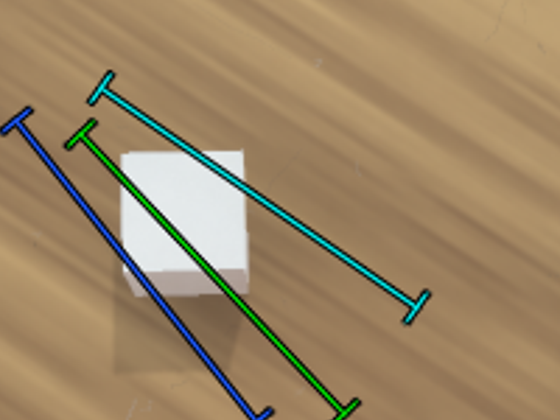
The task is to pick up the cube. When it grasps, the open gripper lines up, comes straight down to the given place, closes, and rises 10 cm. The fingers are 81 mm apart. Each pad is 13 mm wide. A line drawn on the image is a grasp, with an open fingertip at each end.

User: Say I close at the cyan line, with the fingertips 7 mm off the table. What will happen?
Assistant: A finger catches its edge, and pushes it aside.
